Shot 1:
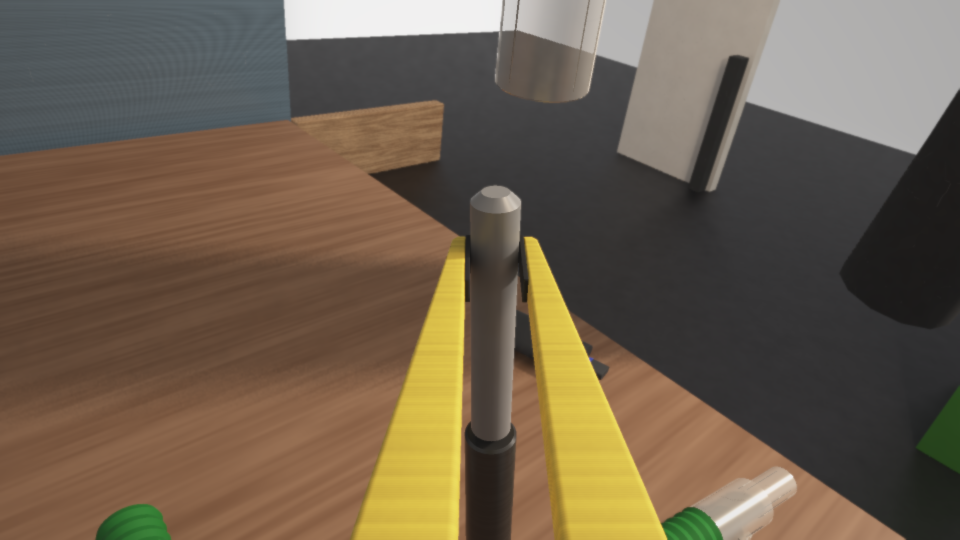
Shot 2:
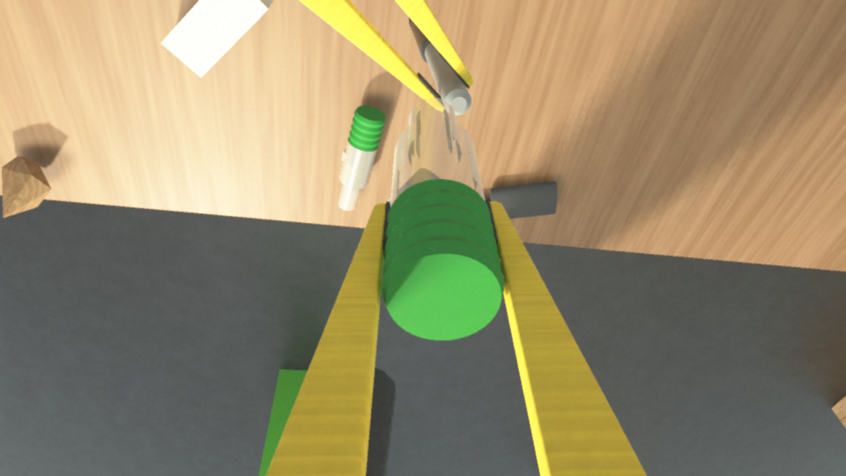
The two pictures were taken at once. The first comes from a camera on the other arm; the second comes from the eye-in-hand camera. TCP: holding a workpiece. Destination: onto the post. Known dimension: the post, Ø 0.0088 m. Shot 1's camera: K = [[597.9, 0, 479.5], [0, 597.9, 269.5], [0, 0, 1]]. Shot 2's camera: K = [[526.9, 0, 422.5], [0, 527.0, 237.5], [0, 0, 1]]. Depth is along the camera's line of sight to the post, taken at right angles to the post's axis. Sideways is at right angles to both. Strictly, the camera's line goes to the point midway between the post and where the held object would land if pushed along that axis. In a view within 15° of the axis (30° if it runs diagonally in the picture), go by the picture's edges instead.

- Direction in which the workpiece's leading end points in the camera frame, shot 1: [-0.08, 0.80, 0.59]
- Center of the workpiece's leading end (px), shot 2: (432, 119)
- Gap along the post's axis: 20.9 mm
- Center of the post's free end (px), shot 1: (495, 191)

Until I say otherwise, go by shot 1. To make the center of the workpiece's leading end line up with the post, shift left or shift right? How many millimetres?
Left, 6.3 mm

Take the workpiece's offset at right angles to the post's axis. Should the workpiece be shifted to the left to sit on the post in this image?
Yes
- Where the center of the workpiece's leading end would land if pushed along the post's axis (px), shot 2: (424, 93)
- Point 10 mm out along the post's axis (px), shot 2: (464, 116)

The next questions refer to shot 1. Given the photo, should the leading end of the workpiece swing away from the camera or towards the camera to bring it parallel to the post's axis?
Towards

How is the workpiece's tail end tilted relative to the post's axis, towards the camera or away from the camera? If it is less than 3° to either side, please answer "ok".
Towards
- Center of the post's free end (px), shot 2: (458, 104)
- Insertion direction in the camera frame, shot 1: [-0.01, 0.84, 0.54]
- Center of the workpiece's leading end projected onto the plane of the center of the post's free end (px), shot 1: (533, 220)
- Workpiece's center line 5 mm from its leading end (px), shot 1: (546, 48)
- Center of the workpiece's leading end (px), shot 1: (541, 85)

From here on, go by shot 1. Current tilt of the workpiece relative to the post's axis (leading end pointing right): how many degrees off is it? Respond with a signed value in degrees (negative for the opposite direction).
-5

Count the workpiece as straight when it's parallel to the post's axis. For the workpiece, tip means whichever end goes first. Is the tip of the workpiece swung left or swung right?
It's swung left.
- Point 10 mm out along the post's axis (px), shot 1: (497, 135)

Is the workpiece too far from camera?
No

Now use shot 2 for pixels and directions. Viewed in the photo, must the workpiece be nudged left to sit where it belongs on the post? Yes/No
No

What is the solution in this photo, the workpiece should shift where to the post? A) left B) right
B
